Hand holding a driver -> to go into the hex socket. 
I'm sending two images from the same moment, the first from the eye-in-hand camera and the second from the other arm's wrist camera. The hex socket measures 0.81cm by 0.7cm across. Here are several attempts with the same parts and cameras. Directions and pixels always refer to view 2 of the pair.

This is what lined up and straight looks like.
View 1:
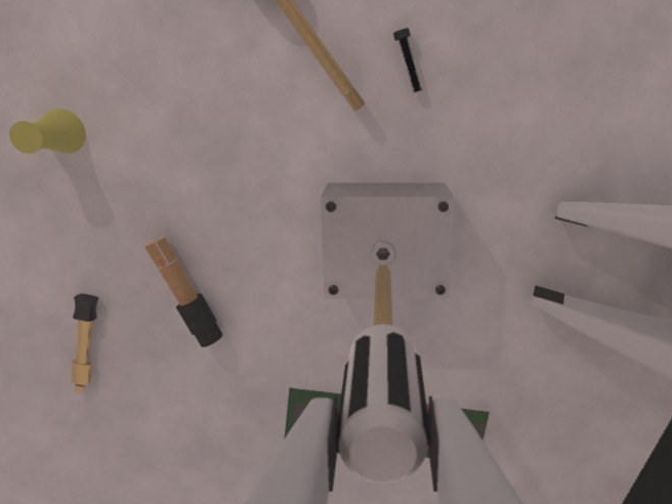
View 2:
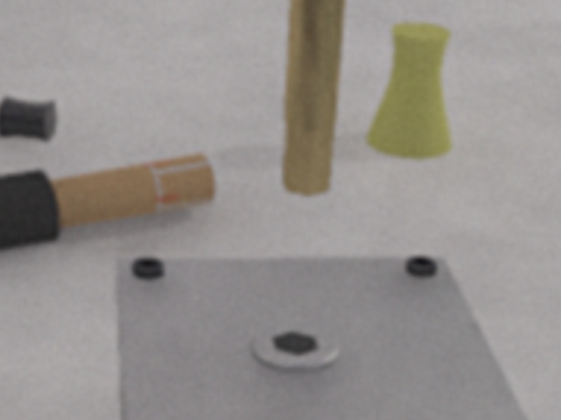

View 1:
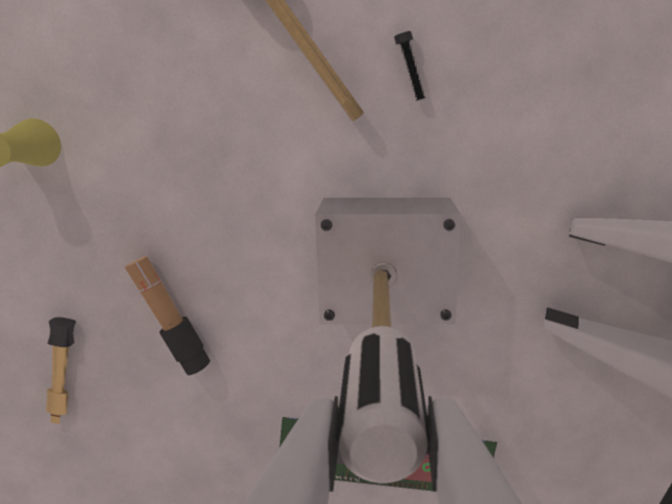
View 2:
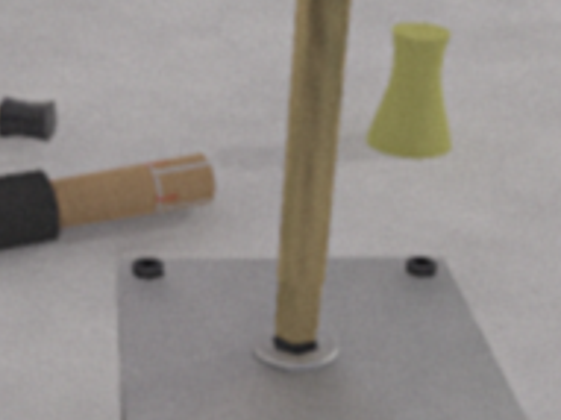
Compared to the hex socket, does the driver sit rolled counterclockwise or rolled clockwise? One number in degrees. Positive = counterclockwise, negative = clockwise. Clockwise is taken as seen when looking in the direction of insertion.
-17.5
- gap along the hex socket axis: 1 mm

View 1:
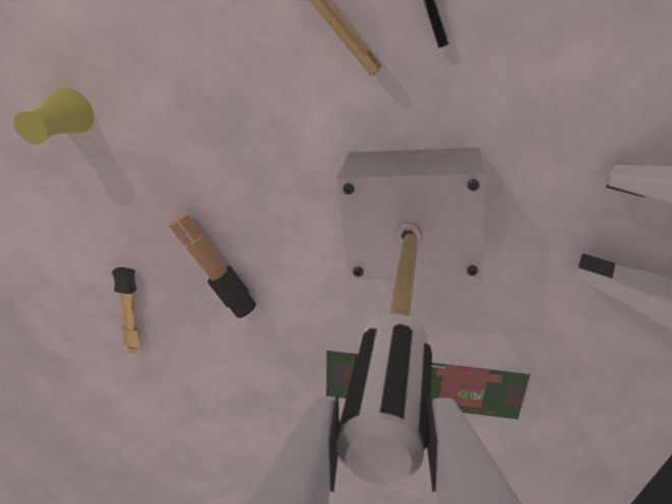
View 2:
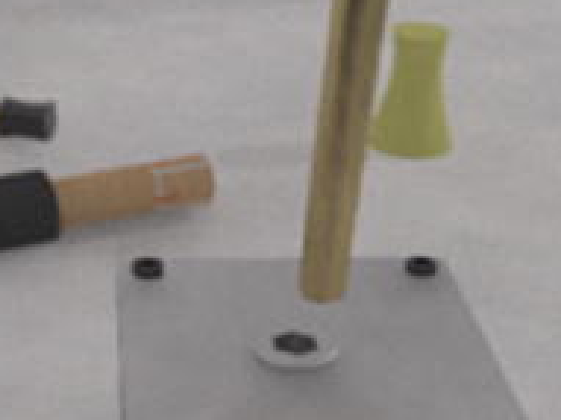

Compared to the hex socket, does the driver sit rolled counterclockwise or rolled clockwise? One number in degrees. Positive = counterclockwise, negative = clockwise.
3.5
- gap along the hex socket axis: 9 mm

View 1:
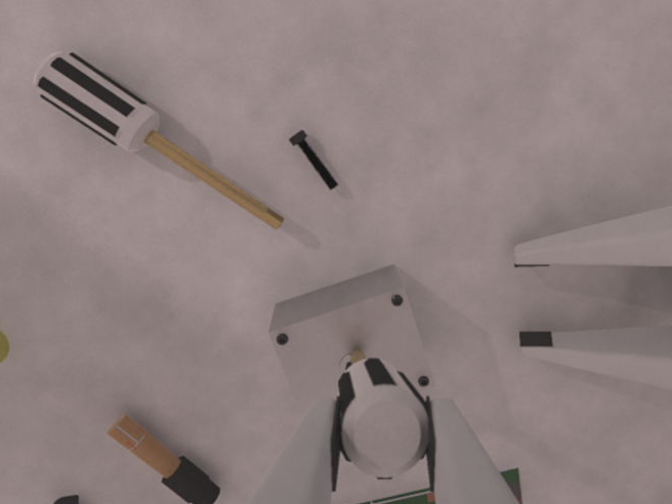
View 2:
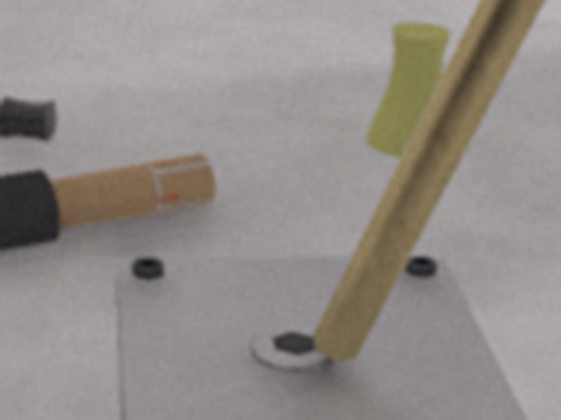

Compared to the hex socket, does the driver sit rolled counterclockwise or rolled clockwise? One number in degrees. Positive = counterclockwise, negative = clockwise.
2.2
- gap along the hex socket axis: 1 mm

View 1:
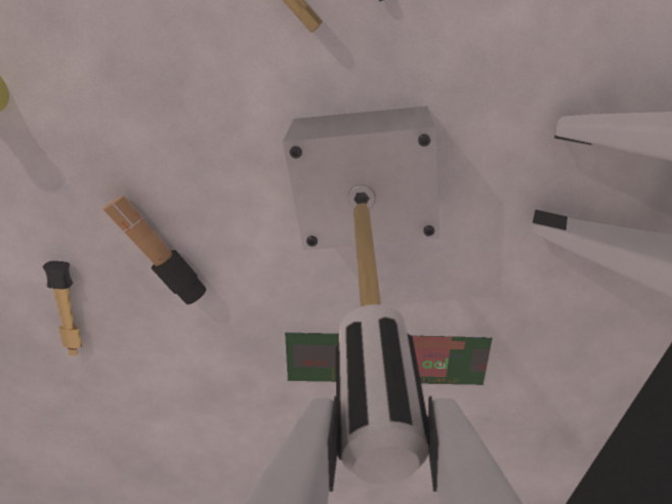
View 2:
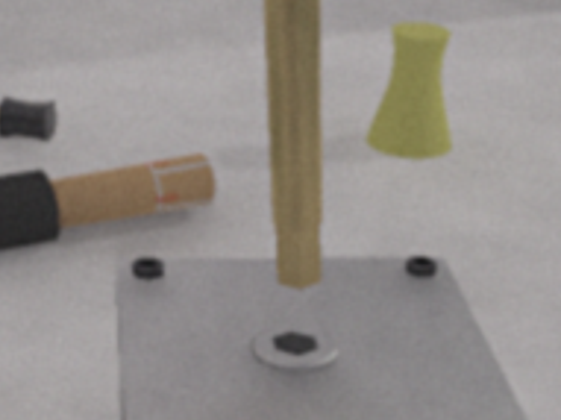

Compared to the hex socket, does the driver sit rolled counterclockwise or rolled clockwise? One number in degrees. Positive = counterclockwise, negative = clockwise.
-5.3
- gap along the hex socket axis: 11 mm
